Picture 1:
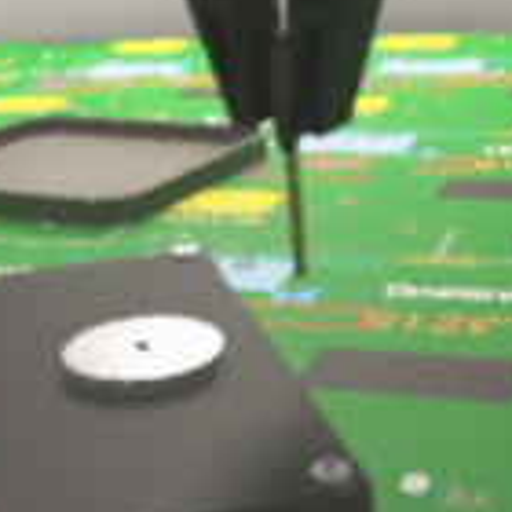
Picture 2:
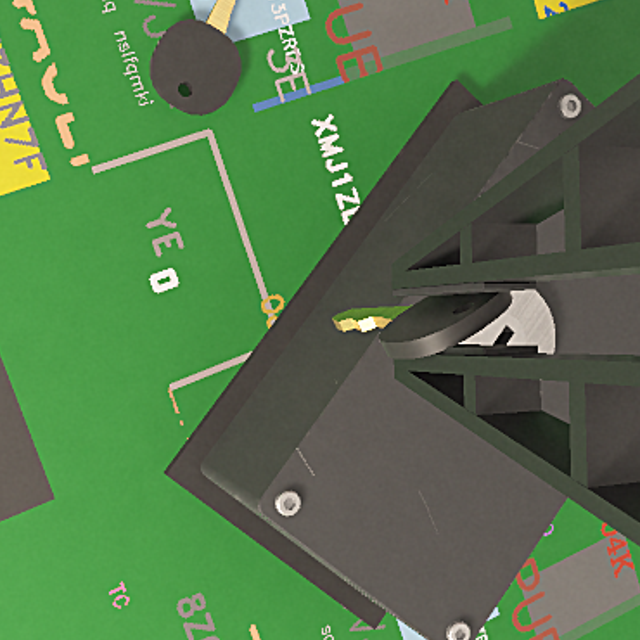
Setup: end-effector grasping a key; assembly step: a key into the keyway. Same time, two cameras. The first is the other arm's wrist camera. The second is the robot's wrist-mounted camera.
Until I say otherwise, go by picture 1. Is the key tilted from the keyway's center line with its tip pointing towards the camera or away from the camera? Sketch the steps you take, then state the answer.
If it were straight, the key would be seen about 71° from end-on
It's seen about 65° from end-on
Its tail end leans 71 - 65 = 6° towards the camera, so its tip points away from the camera
Answer: Away

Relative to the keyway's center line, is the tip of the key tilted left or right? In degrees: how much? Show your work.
Tip at [301, 276]
50 mm back along its center line: [283, 33]
If it were straight, that would be at [288, 27]
The difference has a component of 6.3 px left
At about 5.32 px/mm, that's 6.3 / 5.32 = 1.2 mm
Its tail end leans asin(1.2 / 50) = 1° that way, so its tip points right
Answer: 1° right

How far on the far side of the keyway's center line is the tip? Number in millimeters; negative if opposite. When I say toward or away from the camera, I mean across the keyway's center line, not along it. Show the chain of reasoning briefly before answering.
Picture 1: tip at [301, 276], keyway at [142, 346]
Picture 2: tip at [337, 320], keyway at [502, 339]
Let g be the gap along the axis, d the offset away from picture 1's camera, and s the offset to the right in picture 1
s ≈ 31.4 mm
In picture 1 it looks 10.9 mm out along the axis: 0.93 g + 0.36 d - 0.02 s = 10.9
In picture 2 it looks -34.8 mm out along the axis: 0.55 g - 0.58 d - 0.6 s = -34.8
Solving: g = 1.3 mm, d = 28.7 mm
Answer: 28.7

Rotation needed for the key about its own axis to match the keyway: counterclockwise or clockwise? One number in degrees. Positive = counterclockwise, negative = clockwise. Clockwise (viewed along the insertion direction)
22

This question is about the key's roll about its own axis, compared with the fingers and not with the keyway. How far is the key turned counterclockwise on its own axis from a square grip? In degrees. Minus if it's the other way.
29

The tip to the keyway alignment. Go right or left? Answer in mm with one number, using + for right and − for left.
-31.4

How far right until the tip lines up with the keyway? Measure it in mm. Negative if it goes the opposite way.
-31.4
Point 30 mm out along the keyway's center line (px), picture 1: [127, 187]
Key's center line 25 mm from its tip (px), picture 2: [400, 318]
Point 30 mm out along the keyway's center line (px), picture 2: [587, 347]
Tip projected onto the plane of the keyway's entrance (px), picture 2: [334, 320]
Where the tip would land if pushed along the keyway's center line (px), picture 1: [302, 283]

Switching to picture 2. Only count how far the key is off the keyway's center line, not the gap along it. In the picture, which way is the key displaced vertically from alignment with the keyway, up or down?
Up

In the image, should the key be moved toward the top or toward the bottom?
Bottom

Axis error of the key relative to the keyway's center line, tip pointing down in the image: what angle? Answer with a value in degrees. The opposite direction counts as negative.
3

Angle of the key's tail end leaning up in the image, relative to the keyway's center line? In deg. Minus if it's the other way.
3
